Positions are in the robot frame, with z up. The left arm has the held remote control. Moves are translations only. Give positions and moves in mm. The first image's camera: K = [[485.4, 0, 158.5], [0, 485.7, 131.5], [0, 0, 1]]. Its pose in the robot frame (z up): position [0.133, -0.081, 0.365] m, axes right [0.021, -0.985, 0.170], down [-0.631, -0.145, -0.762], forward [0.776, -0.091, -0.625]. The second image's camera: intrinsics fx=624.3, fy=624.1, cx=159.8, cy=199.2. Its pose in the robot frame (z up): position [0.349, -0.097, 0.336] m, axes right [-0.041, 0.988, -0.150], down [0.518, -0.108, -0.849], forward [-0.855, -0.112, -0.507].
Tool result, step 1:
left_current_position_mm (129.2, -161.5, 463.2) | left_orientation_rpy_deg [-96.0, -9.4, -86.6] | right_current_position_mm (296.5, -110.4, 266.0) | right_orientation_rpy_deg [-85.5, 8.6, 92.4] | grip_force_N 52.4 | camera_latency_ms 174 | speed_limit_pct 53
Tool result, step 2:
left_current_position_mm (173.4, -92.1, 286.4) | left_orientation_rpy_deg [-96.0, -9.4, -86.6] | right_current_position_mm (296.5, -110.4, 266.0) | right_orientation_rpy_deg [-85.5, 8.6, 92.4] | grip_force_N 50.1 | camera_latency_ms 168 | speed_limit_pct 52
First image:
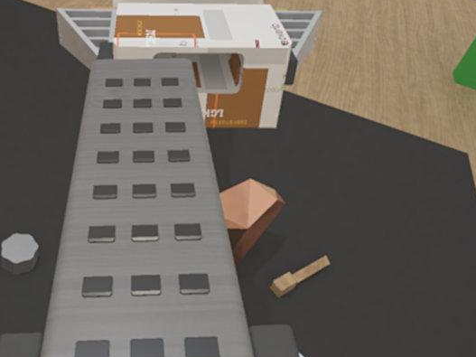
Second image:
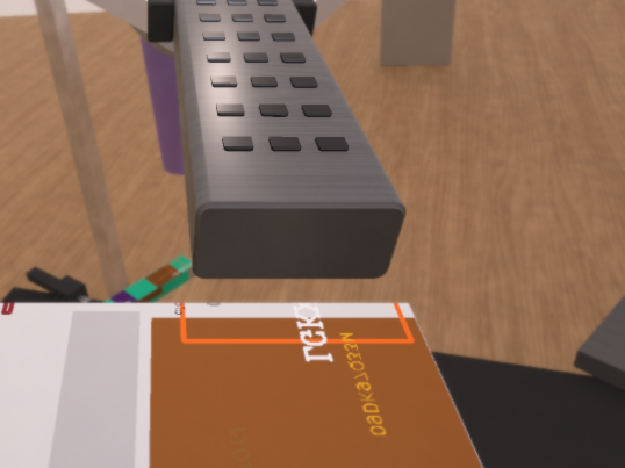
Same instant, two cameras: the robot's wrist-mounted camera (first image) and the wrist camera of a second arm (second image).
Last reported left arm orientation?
[-96.0, -9.4, -86.6]
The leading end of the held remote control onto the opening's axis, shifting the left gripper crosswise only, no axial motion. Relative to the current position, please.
(0.4, -21.0, -3.3)
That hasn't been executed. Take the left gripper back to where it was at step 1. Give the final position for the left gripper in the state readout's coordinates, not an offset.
(129.2, -161.5, 463.2)
